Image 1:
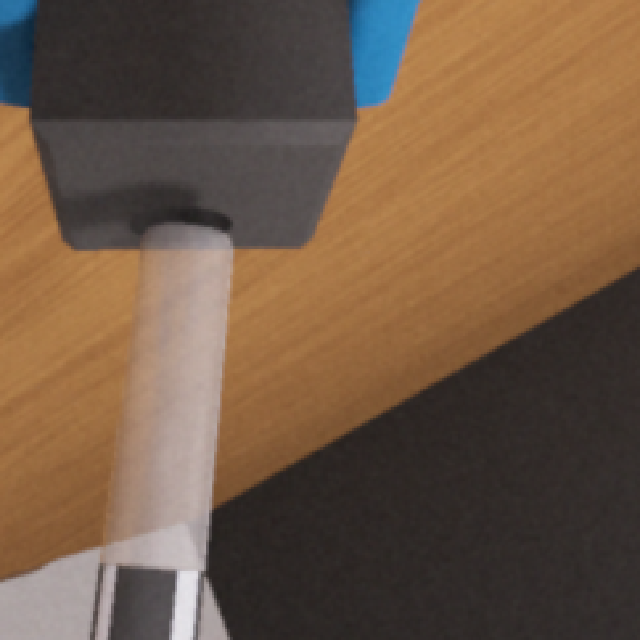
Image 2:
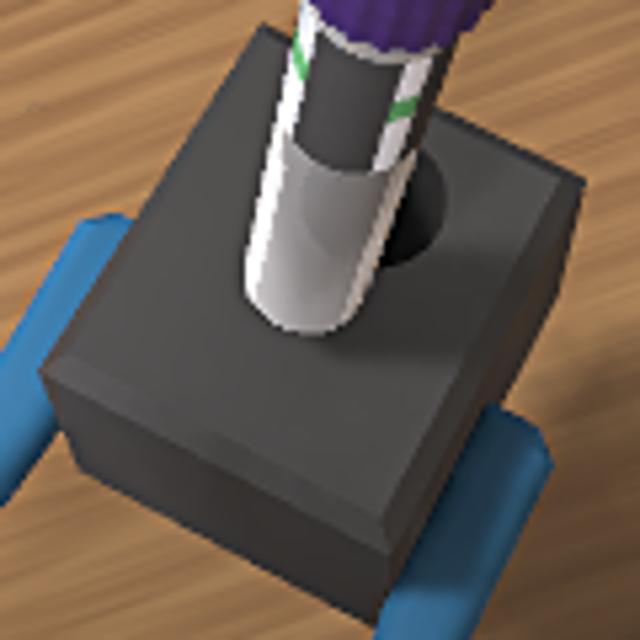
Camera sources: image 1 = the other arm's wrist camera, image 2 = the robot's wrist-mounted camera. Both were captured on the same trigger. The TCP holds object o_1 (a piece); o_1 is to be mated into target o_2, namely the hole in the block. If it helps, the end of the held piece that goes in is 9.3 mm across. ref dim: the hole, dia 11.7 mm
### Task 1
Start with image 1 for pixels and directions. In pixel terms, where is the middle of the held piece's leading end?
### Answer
(188, 235)
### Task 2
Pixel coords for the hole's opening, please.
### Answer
(180, 225)
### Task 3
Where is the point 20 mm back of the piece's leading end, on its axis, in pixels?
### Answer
(165, 442)
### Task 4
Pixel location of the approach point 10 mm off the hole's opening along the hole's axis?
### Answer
(180, 313)
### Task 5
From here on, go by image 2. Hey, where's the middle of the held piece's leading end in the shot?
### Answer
(305, 278)
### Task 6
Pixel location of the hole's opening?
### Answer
(374, 199)
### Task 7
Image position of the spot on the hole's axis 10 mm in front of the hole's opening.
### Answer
(375, 147)
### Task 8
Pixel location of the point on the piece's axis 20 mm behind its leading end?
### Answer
(336, 172)
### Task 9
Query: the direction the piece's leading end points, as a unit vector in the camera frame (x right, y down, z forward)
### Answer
[-0.18, 0.50, 0.85]
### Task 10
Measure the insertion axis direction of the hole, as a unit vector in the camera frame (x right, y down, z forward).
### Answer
[-0.06, 0.50, 0.86]
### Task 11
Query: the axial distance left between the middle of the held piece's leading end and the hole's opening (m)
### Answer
0.0046
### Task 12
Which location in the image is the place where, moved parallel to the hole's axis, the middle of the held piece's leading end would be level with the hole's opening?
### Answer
(307, 299)
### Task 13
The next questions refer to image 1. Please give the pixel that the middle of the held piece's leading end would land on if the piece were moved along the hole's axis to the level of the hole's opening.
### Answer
(188, 193)
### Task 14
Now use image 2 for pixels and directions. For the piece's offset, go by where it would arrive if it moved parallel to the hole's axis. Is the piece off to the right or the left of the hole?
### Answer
It's off to the left.
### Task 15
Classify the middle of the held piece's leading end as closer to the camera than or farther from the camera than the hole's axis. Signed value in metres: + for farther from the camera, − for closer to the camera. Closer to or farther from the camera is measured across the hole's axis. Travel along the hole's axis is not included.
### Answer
-0.0082
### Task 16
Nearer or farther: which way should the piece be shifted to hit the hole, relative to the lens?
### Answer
Farther
